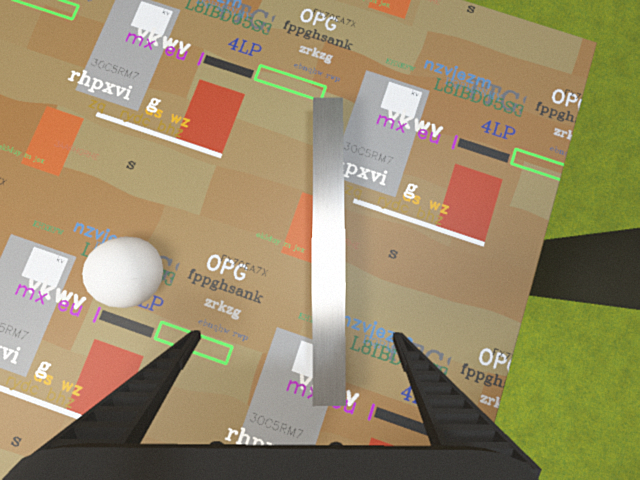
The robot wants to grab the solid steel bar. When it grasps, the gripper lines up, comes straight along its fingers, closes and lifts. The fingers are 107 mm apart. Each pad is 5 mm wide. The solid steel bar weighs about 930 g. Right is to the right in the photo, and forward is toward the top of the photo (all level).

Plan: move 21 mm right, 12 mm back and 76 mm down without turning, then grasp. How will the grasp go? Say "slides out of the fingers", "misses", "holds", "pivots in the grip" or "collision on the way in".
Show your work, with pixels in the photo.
Open fingertips: [262, 328] and [394, 329]
Their height above the table: 6 mm
Way in: clear.
The fingers overlap it by 16 mm from their tips.
Width at the pads: 24 mm
Once gripped, the pads press on it head-on.
Weight: about 930 g
Center of mass: [328, 245]
That's more twist than the pads can resist.
Answer: pivots in the grip
